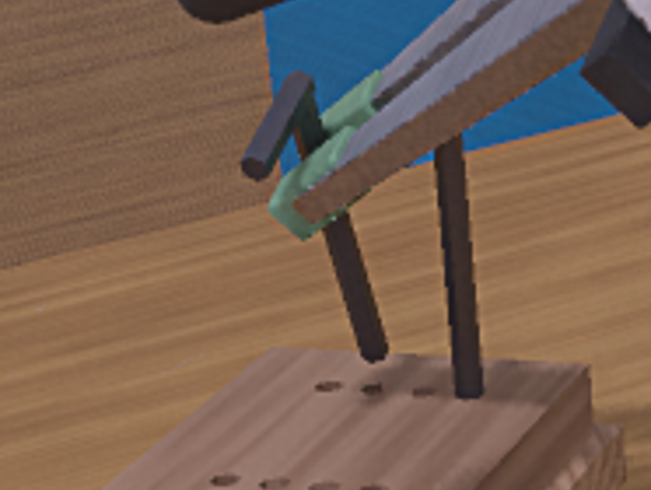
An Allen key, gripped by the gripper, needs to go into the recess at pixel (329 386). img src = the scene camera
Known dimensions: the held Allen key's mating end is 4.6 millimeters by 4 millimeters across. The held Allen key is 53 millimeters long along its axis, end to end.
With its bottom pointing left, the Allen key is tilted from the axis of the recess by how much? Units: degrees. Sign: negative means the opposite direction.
-9

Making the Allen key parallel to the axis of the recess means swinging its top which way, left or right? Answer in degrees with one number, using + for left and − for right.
-9

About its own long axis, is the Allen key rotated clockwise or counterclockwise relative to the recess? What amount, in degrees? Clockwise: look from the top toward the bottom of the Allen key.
Can't tell exactly from this view: probably between 23 degrees clockwise and 32 degrees counterclockwise. A closer look or another angle would help.

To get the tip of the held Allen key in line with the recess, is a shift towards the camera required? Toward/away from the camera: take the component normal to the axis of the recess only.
No

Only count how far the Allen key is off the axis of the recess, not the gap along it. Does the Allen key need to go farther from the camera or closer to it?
Farther from the camera, by 3.6 mm.

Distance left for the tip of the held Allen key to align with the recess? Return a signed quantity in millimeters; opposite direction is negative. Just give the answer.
7.8

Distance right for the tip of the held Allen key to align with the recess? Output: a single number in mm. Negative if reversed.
-7.8

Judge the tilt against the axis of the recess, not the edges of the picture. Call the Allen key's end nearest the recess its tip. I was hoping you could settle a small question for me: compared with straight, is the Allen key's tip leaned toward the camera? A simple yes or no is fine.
No

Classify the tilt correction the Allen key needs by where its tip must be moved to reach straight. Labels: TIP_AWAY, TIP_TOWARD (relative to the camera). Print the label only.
TIP_TOWARD

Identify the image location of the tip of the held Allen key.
(376, 355)

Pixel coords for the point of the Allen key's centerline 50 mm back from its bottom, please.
(297, 95)

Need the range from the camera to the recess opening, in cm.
47.7 cm

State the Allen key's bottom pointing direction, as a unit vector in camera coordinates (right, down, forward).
[0.21, 0.67, 0.71]

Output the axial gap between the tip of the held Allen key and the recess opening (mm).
5.7 mm

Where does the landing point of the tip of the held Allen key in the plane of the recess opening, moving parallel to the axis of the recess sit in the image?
(379, 389)

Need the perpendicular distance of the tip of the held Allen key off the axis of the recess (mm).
8.6 mm
